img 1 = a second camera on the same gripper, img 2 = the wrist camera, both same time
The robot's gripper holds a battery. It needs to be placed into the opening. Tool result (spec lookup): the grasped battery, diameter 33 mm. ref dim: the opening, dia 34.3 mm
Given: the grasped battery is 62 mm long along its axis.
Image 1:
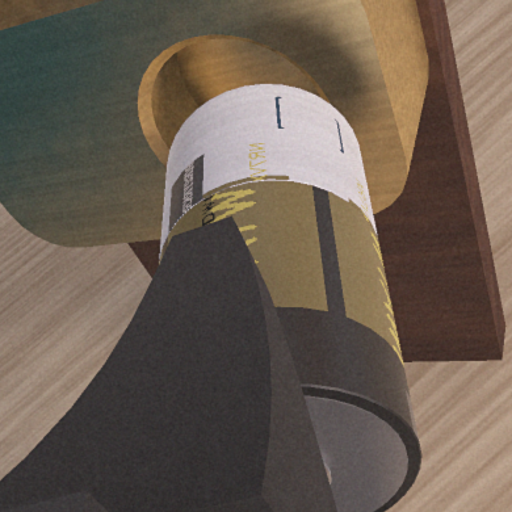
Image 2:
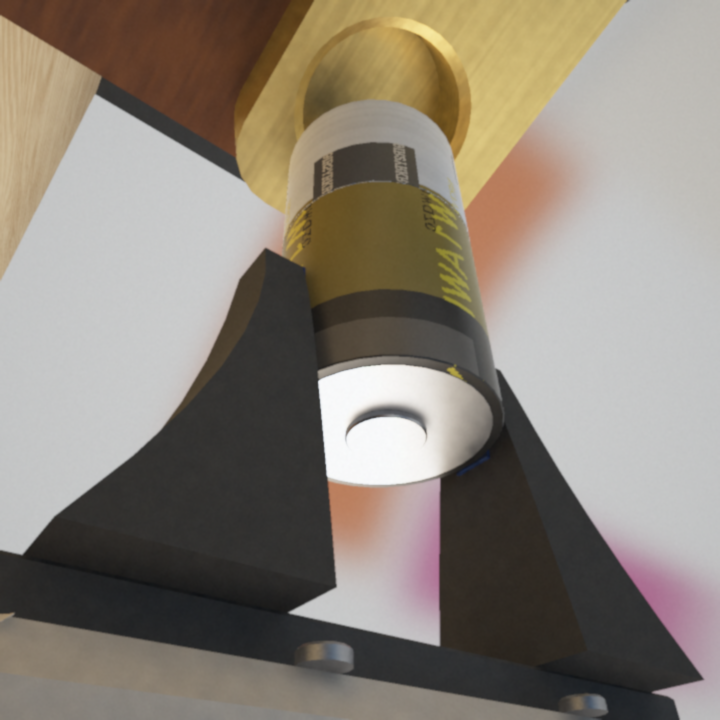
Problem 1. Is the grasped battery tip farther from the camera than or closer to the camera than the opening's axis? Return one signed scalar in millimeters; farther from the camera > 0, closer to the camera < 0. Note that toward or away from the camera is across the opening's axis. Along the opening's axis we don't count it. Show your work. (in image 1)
Image 1: tip at [264, 175], opening at [236, 131]
Image 2: tip at [371, 176], opening at [384, 118]
Let g be the gap along the axis, d the offset away from image 1's camera, and s the offset to the right in image 1
s ≈ 7.2 mm
In image 1 it looks 4.7 mm out along the axis: 0.67 g + 0.74 d - 0.03 s = 4.7
In image 2 it looks 6.6 mm out along the axis: 0.32 g - 0.87 d - 0.38 s = 6.6
Solving: g = 13.6 mm, d = -5.7 mm
Final answer: -5.7

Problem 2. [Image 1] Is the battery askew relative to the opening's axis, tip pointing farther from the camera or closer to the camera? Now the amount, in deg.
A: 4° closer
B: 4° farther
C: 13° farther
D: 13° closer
C

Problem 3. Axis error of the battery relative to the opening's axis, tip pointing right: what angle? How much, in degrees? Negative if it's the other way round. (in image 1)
-13
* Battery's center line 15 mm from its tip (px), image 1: [267, 230]
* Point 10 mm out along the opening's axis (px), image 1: [222, 168]
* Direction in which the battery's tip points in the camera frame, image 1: [-0.02, -0.77, 0.64]
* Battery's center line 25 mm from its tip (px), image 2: [376, 260]
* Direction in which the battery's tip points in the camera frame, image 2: [-0.02, -0.77, 0.64]
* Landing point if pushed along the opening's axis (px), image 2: [359, 156]
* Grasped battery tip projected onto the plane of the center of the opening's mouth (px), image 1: [282, 122]

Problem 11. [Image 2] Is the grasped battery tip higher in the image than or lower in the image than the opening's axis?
Lower

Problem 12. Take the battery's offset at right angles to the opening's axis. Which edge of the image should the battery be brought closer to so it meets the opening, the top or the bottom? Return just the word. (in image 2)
top
